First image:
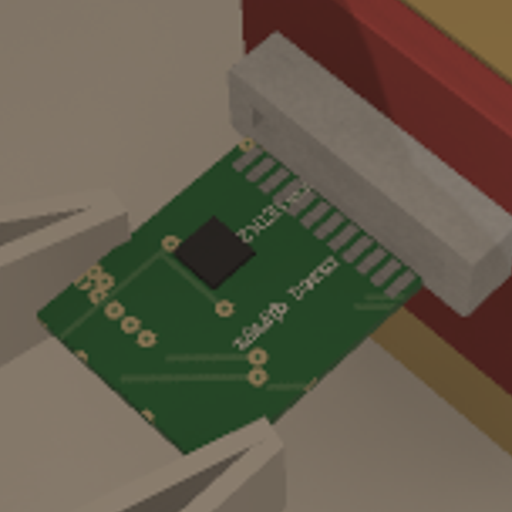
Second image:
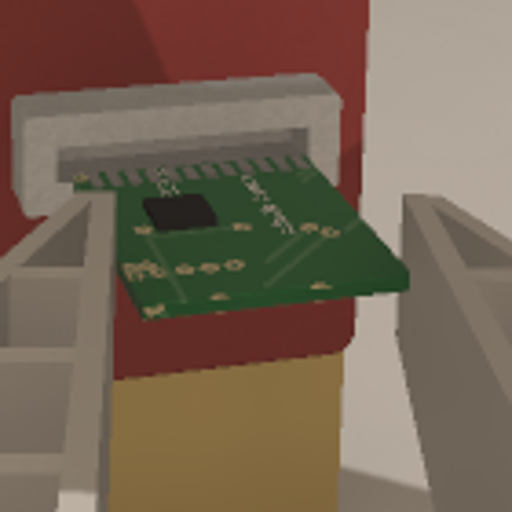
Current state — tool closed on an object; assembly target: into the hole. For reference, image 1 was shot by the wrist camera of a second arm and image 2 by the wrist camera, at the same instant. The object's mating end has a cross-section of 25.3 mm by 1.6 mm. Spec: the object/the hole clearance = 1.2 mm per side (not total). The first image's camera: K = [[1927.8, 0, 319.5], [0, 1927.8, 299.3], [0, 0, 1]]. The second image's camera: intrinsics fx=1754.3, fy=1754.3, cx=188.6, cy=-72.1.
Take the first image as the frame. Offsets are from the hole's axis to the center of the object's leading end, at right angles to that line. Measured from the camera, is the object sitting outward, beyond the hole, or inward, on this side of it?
Outward
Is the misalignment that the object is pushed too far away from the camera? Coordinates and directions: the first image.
Yes
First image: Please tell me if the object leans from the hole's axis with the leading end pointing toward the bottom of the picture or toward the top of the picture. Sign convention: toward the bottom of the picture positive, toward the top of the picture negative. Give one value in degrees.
0
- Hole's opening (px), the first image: (345,192)
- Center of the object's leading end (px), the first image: (334,209)
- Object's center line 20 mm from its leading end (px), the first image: (196,330)
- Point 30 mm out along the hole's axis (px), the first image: (135,376)
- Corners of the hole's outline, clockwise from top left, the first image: (251,105), (445,262), (442,282), (252,127)
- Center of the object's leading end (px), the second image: (190,171)
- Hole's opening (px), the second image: (185,154)
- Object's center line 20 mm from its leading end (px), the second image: (246,249)
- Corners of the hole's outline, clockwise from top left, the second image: (56,148), (309,126), (308,160), (57,183)
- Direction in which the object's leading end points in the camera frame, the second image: [-0.26, -0.24, 0.93]
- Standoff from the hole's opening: 0.0018 m
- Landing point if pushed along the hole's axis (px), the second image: (185,164)
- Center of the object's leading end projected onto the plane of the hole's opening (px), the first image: (346,199)
